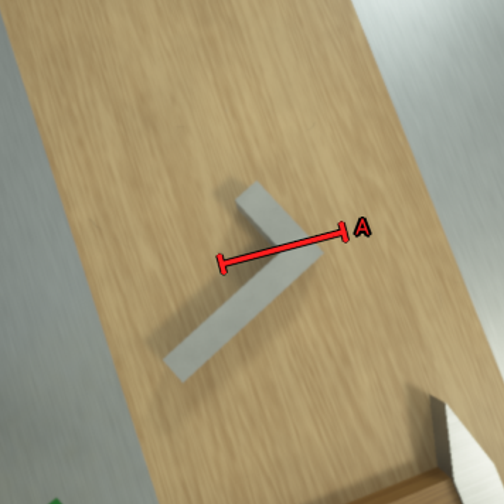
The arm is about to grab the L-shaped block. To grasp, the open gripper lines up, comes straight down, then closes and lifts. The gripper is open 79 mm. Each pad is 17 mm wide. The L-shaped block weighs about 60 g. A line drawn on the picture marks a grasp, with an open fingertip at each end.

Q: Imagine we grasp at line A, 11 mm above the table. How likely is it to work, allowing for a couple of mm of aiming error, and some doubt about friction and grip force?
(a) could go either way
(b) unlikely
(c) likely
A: c
